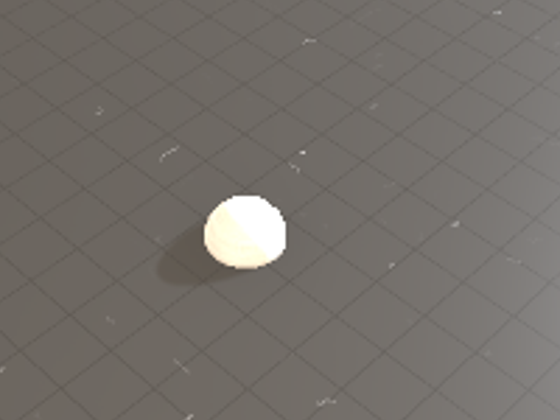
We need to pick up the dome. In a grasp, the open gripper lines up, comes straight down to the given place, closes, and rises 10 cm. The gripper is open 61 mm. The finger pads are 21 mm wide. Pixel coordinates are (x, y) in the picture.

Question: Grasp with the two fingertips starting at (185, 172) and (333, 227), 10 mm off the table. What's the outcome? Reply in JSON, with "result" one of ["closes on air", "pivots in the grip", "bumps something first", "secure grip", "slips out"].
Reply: {"result": "slips out"}
